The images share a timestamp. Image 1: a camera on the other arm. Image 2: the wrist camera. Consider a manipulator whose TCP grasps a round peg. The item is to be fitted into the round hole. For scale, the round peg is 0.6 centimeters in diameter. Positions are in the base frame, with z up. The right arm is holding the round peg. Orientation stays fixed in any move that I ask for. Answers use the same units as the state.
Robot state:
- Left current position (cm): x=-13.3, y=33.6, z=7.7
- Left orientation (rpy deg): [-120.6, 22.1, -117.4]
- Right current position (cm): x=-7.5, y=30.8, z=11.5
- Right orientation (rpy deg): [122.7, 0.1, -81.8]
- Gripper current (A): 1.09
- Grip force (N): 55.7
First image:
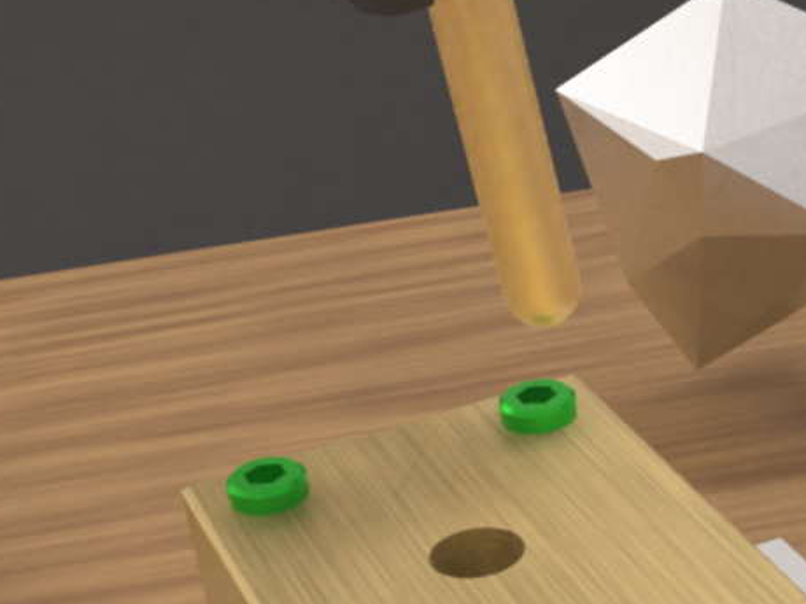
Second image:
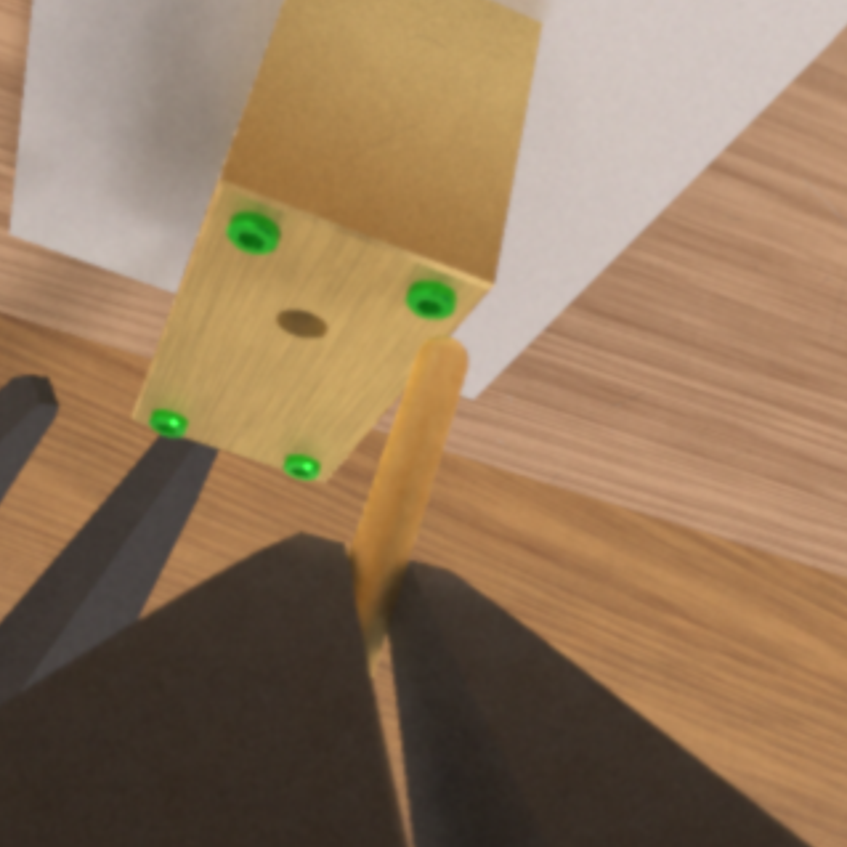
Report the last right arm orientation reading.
[122.7, 0.1, -81.8]
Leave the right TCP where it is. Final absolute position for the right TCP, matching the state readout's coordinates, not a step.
x=-7.5, y=30.8, z=11.5
